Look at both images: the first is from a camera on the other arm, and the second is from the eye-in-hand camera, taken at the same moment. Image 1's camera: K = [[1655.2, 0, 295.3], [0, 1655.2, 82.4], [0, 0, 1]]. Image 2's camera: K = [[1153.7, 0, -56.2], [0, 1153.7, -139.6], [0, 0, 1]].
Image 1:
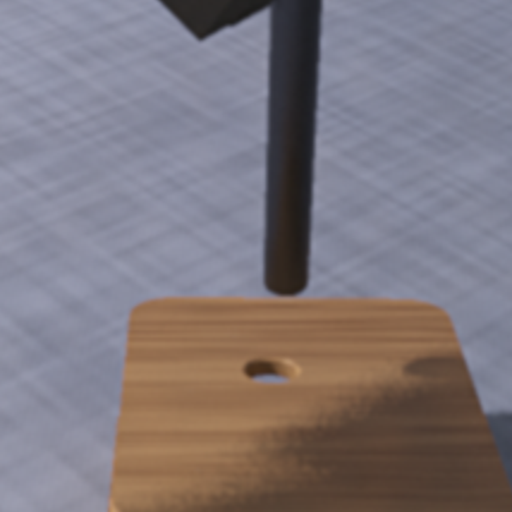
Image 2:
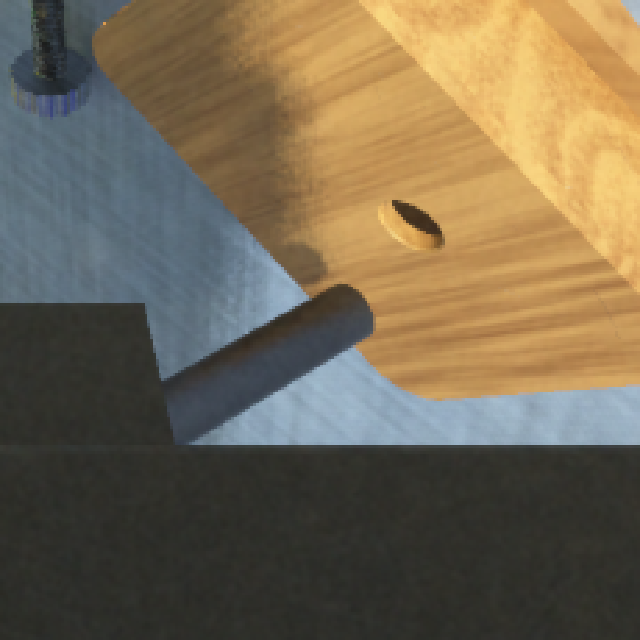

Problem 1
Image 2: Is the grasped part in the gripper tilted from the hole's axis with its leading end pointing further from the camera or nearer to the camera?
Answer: Further
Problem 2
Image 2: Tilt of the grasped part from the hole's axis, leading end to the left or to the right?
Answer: Right
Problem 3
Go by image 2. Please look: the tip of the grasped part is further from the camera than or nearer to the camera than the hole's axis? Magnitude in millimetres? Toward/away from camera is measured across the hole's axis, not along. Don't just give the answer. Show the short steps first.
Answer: Image 2: leading end at [354, 308], hole at [411, 226]
Image 1: leading end at [285, 283], hole at [271, 369]
Let g be the gap along the axis, d the offset away from image 2's camera, and s the offset to the right in image 2
s ≈ -0.4 mm
In image 2 it looks 10.4 mm out along the axis: 0.82 g + 0.58 d = 10.4
In image 1 it looks 1.5 mm across the axis (right is positive): 0.88 d - 0.48 s = 1.5
Solving: g = 11.6 mm, d = 1.5 mm
=> 1.5 mm further
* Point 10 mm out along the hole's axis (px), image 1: [273, 296]
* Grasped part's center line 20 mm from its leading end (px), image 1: [290, 160]
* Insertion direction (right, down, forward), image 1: [-0.03, 0.96, 0.27]
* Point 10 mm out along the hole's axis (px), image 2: [369, 293]
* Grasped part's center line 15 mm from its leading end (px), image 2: [250, 368]
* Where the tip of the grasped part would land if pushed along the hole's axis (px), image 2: [403, 231]
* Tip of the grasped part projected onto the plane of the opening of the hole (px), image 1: [282, 369]
